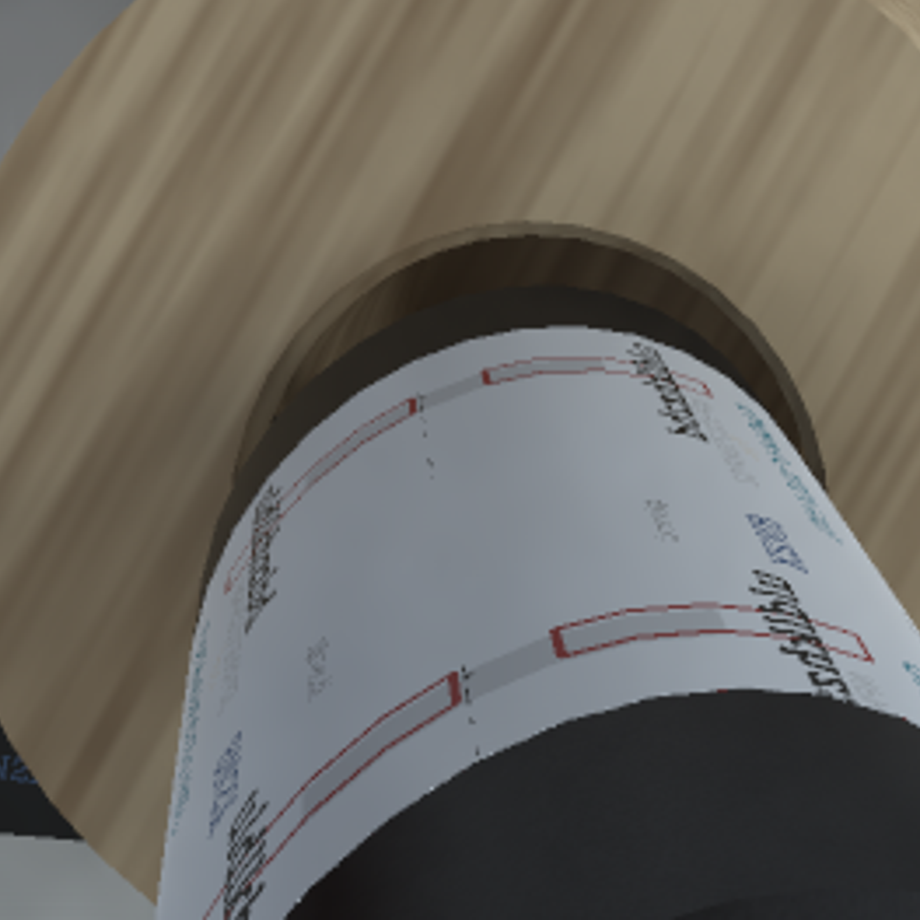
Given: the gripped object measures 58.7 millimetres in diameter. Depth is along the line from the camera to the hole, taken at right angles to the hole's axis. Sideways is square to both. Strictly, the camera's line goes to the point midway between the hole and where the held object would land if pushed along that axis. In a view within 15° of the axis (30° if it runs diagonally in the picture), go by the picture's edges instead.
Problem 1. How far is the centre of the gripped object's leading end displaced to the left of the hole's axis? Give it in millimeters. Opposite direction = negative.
-1.2

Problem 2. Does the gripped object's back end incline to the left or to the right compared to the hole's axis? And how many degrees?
right, 16 degrees

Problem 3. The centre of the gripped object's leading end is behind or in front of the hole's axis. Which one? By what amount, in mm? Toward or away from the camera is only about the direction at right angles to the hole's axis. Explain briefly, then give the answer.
Leading end at x=511, y=574, hole at x=529, y=522
Gap along the axis ≈ 9.5 mm
Pushed straight in, it lands at x=535, y=533
Its miss has a component of 6.3 px away from the viewer
Scale that way ≈ 9.45 px/mm
Offset = 6.3 / 9.45 = 0.7 mm
Final answer: behind, 0.7 mm

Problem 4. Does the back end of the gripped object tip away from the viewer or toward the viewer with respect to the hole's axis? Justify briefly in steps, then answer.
Leading end at x=511, y=574
50 mm back along its center line: x=573, y=832
If it were straight, that would be at x=338, y=872
The difference has a component of 129.0 px toward the viewer
At about 13.11 px/mm, that's 129.0 / 13.11 = 9.8 mm
Its back end leans asin(9.8 / 50) = 11° that way, so its leading end points away from the viewer
Final answer: toward

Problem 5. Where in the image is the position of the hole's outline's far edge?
x=386, y=765

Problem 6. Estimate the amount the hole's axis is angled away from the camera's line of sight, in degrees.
26 degrees

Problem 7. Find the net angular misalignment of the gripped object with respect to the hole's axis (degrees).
20 degrees
